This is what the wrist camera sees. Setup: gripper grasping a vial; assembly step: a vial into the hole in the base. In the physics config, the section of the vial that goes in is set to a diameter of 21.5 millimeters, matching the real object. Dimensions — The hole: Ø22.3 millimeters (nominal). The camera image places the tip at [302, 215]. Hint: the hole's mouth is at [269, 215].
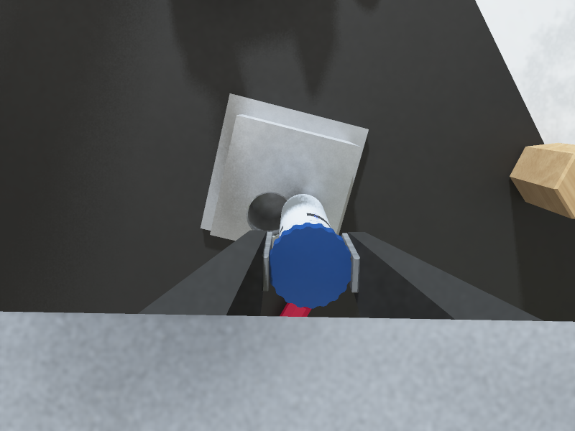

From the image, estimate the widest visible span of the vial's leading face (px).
39 px
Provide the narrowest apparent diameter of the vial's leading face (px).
38 px
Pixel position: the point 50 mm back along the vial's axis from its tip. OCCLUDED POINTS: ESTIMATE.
[306, 239]
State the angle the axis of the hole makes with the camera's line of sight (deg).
13°
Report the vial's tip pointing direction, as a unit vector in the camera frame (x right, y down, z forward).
[0.01, -0.19, 0.98]
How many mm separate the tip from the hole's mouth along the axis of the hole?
Can't tell exactly when looking along the axis: about 0 to 7 mm. A look from the side would help.
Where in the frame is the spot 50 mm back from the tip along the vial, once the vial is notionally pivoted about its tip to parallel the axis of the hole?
[310, 243]
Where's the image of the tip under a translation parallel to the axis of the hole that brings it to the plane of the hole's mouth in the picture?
[302, 213]
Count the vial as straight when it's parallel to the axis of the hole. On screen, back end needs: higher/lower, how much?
Lower, 2°
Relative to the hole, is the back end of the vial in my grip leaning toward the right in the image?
No
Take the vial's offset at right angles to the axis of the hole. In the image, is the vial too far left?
No
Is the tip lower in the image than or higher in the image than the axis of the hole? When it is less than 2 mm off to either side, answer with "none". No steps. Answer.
none
